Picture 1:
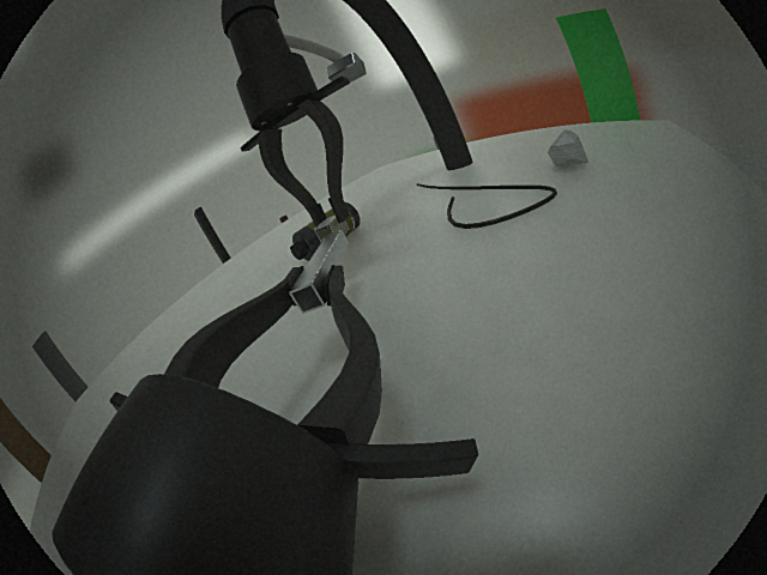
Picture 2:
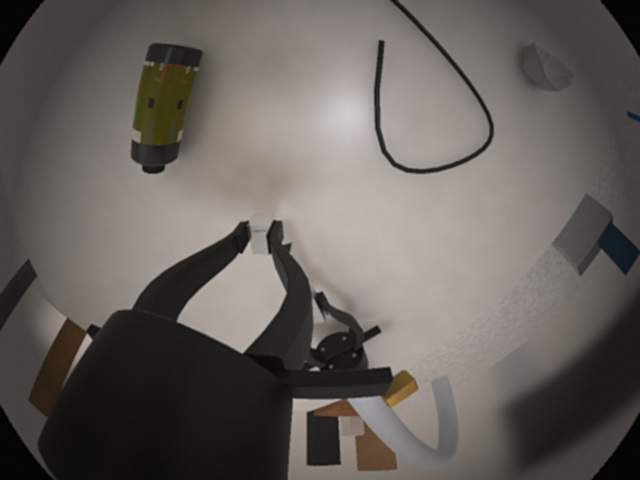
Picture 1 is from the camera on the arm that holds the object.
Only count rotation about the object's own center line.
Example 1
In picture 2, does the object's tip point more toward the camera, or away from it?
Toward
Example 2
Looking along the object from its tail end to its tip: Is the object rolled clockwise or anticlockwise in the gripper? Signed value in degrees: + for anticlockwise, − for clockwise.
21
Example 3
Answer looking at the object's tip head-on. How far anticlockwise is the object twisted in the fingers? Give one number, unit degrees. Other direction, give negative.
-21
